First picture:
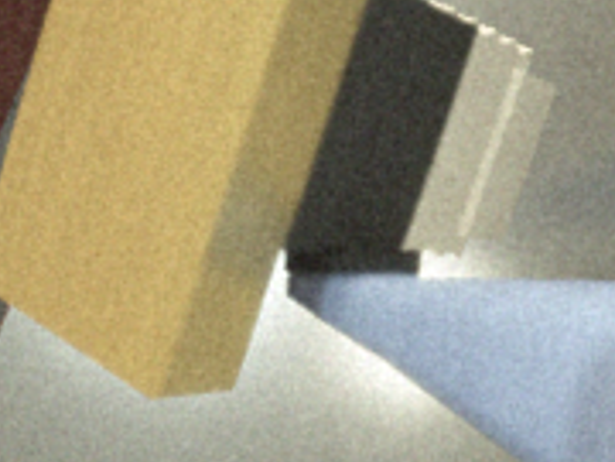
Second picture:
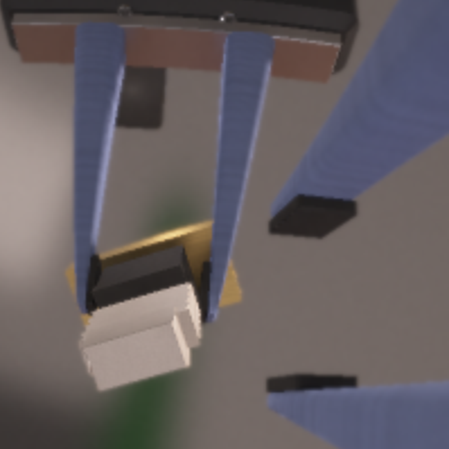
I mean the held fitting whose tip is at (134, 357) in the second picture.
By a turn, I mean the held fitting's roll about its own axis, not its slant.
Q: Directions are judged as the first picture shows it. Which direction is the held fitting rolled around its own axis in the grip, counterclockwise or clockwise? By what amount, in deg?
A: 21.2 degrees clockwise
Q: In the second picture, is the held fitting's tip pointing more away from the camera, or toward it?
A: Toward
